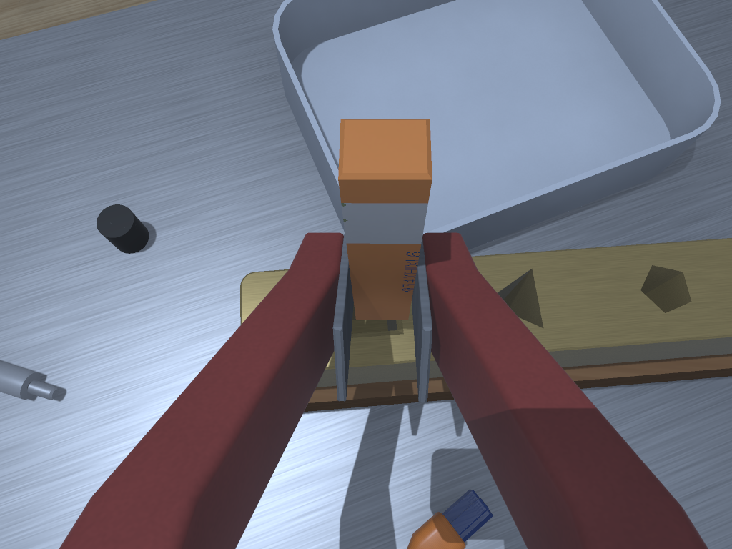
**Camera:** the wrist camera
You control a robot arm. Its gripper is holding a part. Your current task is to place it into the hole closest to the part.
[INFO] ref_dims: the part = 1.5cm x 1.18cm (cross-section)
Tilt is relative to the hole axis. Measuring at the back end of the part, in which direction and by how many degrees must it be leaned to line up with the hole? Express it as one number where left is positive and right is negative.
-3°

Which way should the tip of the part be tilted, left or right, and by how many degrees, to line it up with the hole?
Left, 3 degrees

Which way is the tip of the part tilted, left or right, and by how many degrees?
Right, 3 degrees

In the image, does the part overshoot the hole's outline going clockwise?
Yes.

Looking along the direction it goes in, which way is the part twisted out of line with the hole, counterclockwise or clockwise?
It's twisted 6° clockwise out of line.

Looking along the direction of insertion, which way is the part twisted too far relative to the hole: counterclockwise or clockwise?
clockwise

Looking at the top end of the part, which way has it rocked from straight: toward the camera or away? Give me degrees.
Away from the camera, 3°

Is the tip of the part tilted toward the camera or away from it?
toward

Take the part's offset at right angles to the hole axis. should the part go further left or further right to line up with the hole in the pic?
further left

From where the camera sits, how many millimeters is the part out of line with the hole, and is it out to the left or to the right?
3.4 mm, to the right

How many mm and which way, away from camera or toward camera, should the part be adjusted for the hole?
0.6 mm toward the camera.
